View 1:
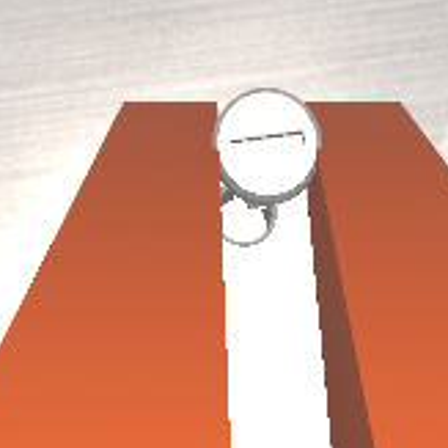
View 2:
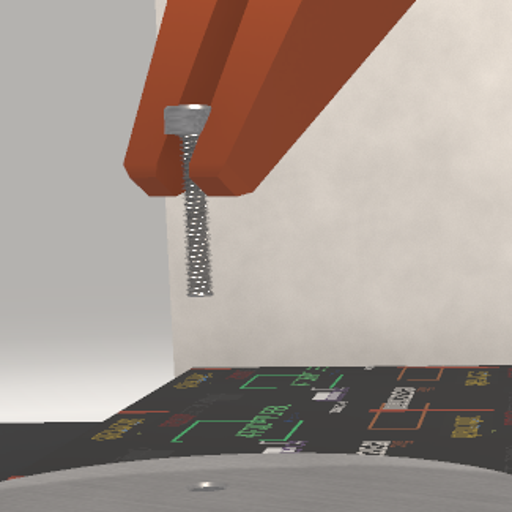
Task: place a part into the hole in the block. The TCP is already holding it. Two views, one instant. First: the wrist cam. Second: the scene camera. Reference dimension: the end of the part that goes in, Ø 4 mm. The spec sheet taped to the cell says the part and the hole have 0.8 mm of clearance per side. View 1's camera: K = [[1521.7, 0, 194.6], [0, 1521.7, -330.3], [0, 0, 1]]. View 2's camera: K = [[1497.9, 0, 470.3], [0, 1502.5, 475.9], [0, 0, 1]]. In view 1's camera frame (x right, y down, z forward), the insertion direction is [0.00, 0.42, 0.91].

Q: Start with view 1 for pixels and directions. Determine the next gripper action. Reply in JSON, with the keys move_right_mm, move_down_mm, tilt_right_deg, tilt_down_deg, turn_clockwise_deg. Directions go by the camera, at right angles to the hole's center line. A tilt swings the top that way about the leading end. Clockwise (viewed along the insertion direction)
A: {"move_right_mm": 0.0, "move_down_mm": -0.4, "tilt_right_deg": 0, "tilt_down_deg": 0, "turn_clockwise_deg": 0}
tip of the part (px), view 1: (254, 185)
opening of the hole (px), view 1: (244, 212)
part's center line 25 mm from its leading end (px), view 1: (266, 145)
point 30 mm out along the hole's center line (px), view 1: (254, 177)
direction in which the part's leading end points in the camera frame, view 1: [0.00, 0.42, 0.91]
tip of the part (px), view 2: (200, 295)
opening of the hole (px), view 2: (207, 486)
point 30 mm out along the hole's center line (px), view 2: (197, 281)
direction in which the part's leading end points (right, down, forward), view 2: [0.01, 0.98, 0.20]
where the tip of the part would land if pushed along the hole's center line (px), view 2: (209, 486)
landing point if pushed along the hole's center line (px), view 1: (244, 216)
